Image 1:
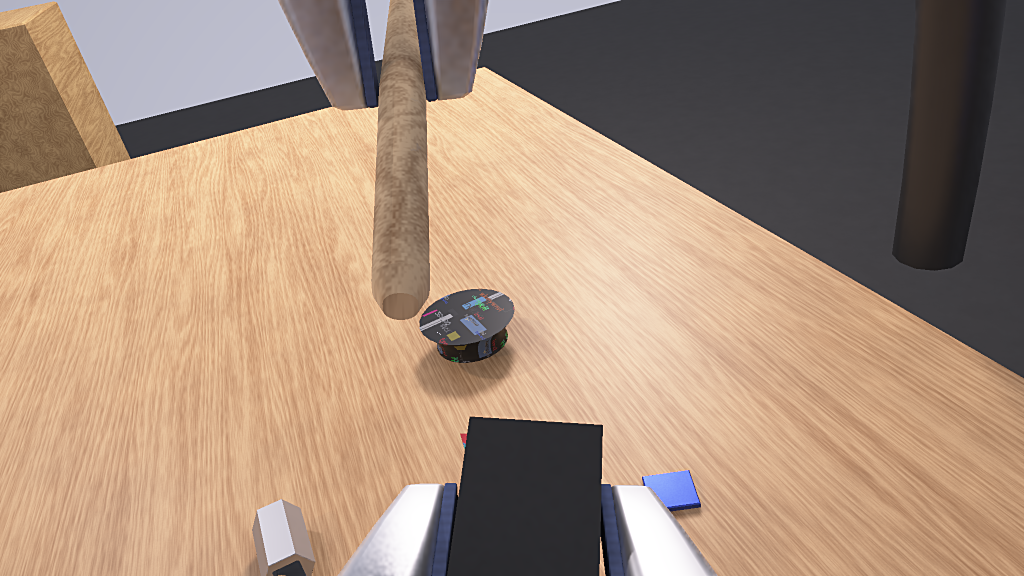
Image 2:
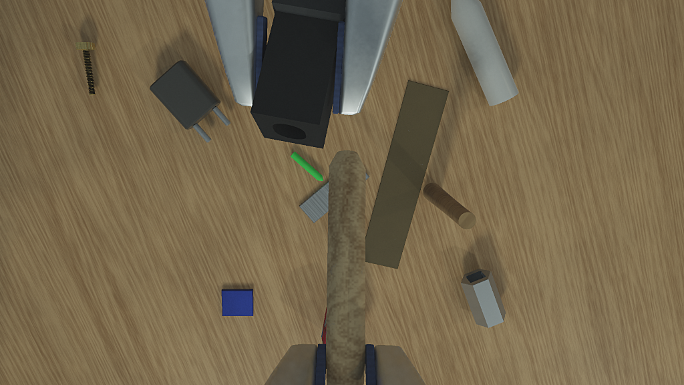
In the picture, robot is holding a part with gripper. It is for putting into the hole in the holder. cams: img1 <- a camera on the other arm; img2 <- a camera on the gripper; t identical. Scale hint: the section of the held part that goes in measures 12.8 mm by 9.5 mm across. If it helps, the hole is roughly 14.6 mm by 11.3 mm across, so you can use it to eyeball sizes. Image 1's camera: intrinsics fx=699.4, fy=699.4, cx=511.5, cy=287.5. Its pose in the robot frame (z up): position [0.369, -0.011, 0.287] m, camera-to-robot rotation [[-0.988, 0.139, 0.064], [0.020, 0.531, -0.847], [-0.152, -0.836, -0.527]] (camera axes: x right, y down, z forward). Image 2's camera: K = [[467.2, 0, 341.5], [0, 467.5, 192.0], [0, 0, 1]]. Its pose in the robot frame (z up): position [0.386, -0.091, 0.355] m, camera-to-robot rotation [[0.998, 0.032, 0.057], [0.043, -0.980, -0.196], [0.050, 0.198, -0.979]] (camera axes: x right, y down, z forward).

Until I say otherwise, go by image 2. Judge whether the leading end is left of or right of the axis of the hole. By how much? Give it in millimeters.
Right, 18.7 mm
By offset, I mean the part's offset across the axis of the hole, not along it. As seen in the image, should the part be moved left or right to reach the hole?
Left
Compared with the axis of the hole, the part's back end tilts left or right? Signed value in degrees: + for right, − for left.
10
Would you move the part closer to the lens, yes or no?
No
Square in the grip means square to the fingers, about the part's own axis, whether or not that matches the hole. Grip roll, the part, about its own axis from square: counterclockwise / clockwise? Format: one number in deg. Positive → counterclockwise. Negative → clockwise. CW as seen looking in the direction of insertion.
10
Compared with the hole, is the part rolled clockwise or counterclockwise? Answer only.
Counterclockwise
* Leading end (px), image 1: [400, 306]
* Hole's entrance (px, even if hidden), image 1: [538, 450]
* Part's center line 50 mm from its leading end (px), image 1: [402, 106]
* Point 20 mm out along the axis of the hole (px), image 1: [545, 353]
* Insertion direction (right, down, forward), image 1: [-0.10, 0.82, -0.57]
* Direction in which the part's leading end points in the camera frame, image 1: [0.09, 0.80, -0.59]
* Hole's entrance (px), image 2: [289, 131]
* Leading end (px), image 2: [347, 154]
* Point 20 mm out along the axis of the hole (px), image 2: [276, 188]
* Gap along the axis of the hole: 11.8 mm
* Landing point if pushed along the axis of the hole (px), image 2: [355, 114]
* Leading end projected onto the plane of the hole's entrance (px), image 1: [386, 371]
